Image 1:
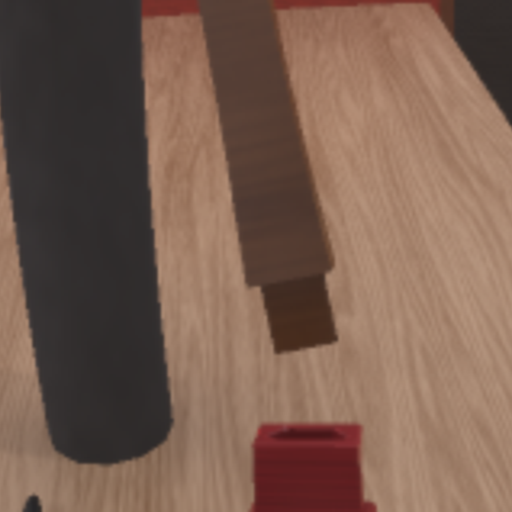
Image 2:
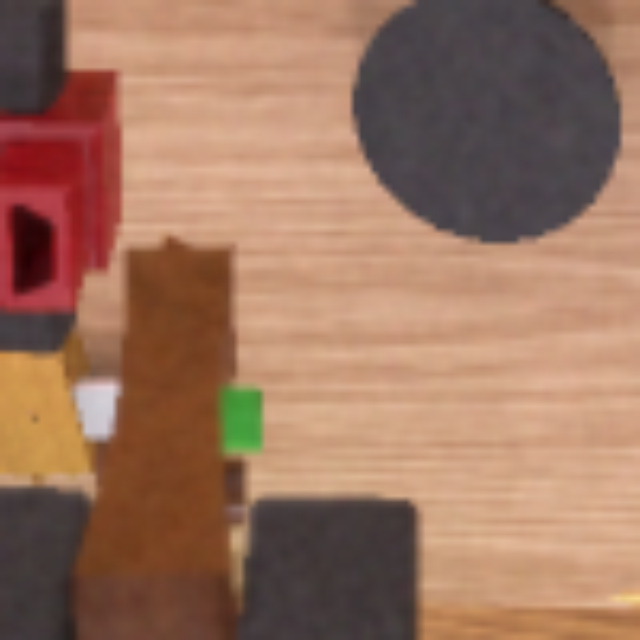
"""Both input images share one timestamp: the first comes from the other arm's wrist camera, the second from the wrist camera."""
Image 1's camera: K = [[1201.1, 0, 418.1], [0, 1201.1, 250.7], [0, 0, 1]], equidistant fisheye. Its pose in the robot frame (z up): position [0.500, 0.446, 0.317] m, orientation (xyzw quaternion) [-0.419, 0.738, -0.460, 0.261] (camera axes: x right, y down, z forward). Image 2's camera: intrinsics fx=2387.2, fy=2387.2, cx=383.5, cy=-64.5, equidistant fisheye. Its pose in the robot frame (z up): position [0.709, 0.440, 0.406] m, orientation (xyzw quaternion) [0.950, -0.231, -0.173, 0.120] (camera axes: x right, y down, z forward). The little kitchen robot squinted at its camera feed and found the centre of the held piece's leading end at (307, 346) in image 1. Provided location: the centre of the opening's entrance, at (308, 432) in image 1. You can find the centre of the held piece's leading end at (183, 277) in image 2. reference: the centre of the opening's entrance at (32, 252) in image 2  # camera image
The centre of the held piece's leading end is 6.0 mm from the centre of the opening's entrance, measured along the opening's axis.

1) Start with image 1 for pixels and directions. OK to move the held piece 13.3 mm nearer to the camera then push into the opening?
No. Tilt the held piece's tail end 11° to the right and 5° nearer to the camera, pivoting on its tip. Then make that move, and push it straight in.
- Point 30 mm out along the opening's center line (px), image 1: (302, 155)
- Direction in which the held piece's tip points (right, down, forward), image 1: [0.19, 0.97, 0.12]
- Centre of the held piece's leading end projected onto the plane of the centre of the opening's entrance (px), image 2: (189, 244)
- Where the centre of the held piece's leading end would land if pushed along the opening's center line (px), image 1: (308, 395)
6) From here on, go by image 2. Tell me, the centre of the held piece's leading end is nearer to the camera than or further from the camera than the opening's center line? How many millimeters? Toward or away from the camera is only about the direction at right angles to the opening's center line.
4.4 mm nearer
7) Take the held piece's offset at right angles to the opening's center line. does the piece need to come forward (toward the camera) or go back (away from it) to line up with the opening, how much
back, 4.4 mm
